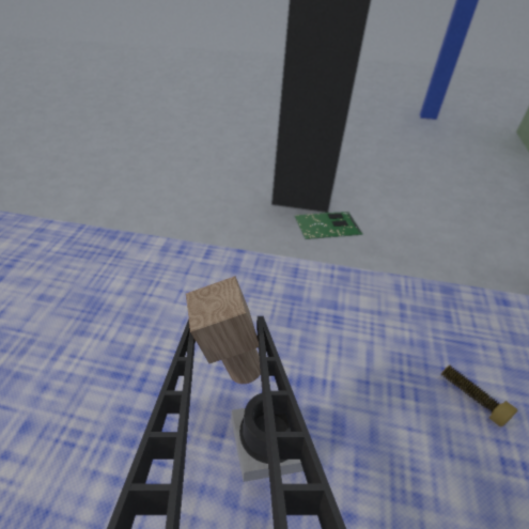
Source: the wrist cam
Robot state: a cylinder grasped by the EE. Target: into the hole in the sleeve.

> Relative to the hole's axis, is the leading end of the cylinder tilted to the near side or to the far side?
far side
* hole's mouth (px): (272, 415)
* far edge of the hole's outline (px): (273, 399)
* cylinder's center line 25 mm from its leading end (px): (232, 340)
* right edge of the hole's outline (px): (291, 418)
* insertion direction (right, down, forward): [0.00, 0.72, 0.69]
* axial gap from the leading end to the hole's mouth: 36.4 mm
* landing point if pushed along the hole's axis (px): (244, 409)
